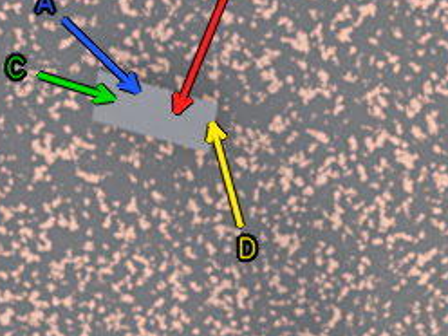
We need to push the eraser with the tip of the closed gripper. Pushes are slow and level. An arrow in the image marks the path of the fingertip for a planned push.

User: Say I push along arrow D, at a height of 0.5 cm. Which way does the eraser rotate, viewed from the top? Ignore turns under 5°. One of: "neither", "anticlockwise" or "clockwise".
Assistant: anticlockwise

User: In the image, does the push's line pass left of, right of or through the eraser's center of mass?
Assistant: Right of it

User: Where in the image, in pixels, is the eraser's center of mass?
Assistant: [158, 113]

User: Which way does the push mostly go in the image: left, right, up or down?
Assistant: up

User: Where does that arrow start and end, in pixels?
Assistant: From [240, 224] to [212, 124]
